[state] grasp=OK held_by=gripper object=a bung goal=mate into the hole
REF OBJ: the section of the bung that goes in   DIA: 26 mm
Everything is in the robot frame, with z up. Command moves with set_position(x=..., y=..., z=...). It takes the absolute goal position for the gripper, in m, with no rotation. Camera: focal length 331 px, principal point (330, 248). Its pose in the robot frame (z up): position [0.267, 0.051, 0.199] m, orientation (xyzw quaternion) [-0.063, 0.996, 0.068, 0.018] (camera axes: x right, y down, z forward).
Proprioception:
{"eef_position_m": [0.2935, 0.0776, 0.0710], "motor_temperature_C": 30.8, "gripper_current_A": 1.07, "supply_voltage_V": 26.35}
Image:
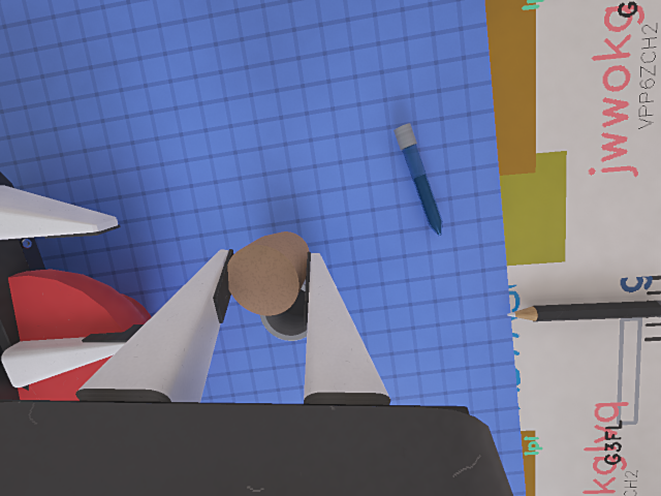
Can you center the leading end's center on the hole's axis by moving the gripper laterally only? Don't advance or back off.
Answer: set_position(x=0.2924, y=0.1114, z=0.0710)
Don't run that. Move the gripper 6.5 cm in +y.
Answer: set_position(x=0.2935, y=0.1426, z=0.0710)
